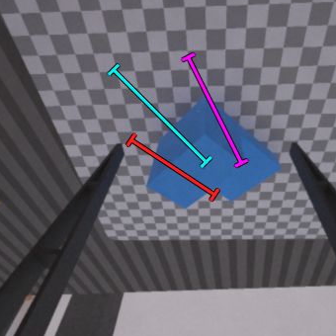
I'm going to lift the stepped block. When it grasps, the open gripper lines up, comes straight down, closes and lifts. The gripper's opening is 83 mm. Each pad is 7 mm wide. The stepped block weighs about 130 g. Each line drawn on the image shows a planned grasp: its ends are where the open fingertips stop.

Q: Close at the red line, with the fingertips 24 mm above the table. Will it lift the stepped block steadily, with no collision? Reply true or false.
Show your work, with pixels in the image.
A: Open fingertips: [131, 139] and [214, 194]
Way in: clear.
The fingers overlap it by 27 mm from their tips.
Width at the pads: 33 mm
Once gripped, the pads press on it head-on.
Weight: about 130 g
Center of mass: [209, 155], 29 mm horizontally from the middle of where it's gripped
The pads can hold that.
Answer: true
